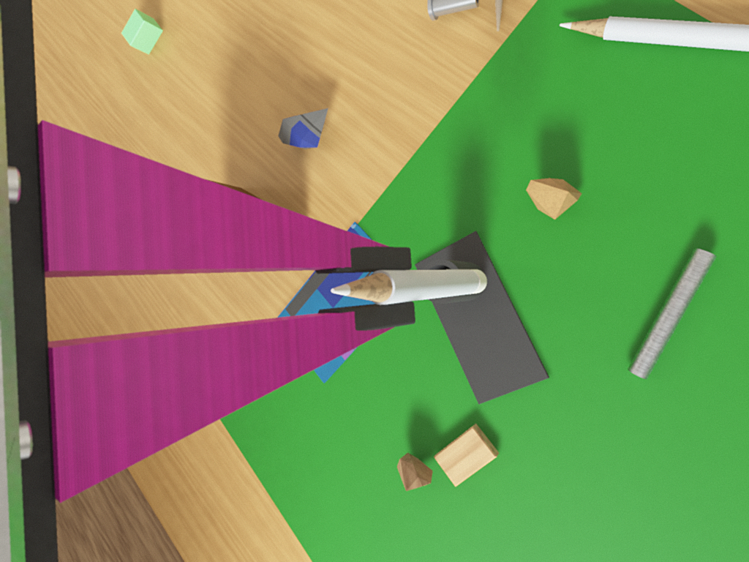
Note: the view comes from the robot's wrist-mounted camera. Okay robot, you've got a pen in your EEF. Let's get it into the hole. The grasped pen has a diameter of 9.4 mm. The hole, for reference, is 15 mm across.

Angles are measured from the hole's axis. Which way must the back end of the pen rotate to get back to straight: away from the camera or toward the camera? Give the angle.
Toward the camera, 5°
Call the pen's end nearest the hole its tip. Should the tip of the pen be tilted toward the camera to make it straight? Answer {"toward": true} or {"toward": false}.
{"toward": false}
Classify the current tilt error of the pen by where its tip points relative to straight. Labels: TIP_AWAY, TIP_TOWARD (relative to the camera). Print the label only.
TIP_TOWARD
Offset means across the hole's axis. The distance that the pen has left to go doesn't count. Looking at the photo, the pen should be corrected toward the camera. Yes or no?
No
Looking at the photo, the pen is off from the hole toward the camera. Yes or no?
Yes
